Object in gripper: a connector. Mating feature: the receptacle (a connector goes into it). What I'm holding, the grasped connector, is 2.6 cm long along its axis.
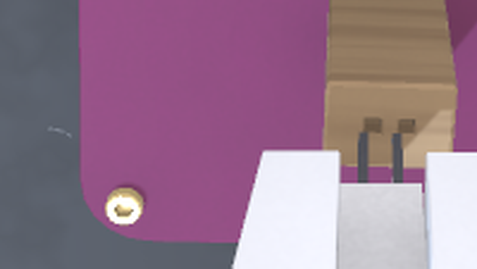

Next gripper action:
Swing the connector's rear end 6 degrees to the near side, pivoting on its tip. Shift the connector 1.1 mm right and 0.9 mm to the near side. Then guide it straight in.
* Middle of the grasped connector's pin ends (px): (380, 136)
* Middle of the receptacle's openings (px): (389, 127)
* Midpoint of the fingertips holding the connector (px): (380, 234)
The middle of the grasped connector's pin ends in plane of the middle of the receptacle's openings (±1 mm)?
Yes
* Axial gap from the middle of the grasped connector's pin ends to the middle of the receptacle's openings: 0.2 mm
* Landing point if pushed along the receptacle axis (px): (380, 135)
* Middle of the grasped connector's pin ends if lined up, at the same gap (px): (389, 128)
